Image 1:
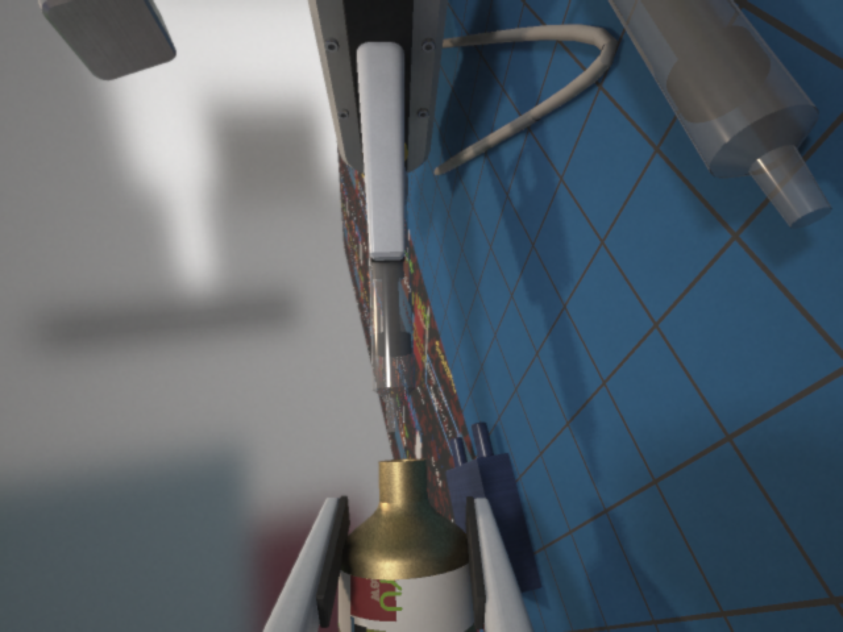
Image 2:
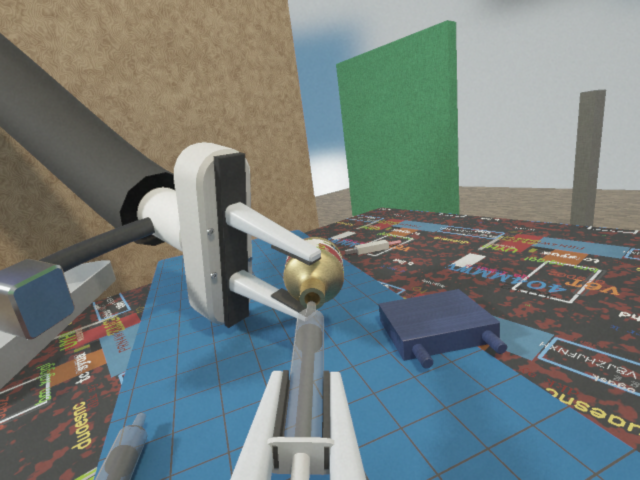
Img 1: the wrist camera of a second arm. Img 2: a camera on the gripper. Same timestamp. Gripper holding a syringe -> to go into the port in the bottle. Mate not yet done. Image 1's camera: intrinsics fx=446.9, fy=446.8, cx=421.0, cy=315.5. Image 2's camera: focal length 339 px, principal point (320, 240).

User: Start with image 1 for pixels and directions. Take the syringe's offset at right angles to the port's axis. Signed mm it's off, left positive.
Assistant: 2 mm
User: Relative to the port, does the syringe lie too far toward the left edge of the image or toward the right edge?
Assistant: It lies too far toward the left edge.
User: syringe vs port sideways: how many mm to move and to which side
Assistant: 2 mm, right
